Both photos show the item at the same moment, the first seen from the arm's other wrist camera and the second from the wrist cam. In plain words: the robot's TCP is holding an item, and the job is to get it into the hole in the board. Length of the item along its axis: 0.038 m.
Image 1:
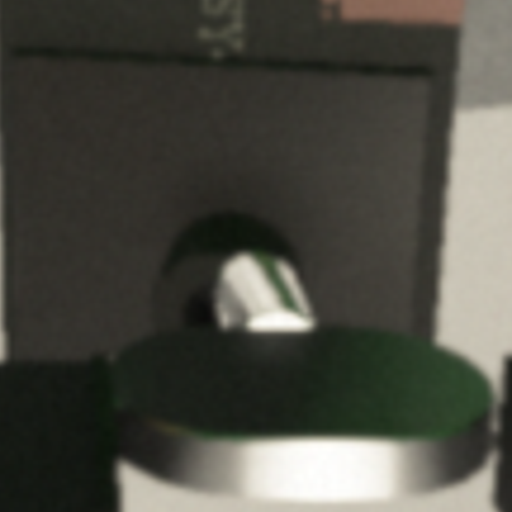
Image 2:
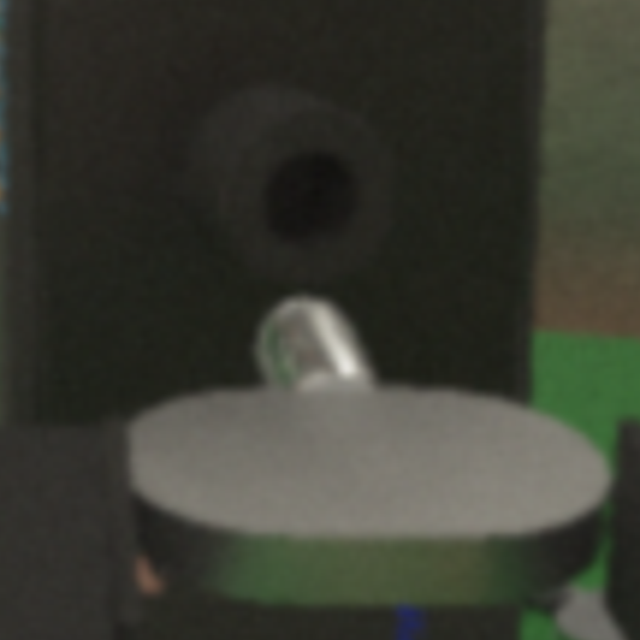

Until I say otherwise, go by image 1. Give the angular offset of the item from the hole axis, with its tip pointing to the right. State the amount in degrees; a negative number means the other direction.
-12
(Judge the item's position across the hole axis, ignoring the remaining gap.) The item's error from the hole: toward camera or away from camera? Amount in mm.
Toward camera, 10.0 mm.
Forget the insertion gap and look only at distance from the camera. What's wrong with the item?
Too close to the camera.
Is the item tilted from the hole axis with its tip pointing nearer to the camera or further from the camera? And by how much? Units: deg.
Further, 6 degrees
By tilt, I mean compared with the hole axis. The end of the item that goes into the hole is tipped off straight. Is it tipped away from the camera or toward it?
away
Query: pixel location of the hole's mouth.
(220, 320)
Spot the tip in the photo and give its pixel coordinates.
(254, 288)
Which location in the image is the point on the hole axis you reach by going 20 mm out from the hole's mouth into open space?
(196, 408)
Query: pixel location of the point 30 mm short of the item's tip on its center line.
(302, 422)
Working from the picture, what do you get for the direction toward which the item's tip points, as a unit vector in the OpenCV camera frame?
[0.00, -0.24, 0.97]
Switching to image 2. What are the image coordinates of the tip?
(305, 344)
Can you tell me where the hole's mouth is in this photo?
(311, 199)
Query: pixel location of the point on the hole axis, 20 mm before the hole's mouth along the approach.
(404, 255)
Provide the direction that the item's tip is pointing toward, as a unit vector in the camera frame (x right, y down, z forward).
[0.00, -0.24, 0.97]
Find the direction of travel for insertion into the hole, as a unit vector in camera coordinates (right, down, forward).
[-0.22, -0.17, 0.96]
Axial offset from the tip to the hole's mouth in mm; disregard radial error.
11.2 mm
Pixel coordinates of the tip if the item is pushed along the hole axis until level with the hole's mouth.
(260, 306)
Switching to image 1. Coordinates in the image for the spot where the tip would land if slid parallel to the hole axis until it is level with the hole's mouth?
(264, 246)
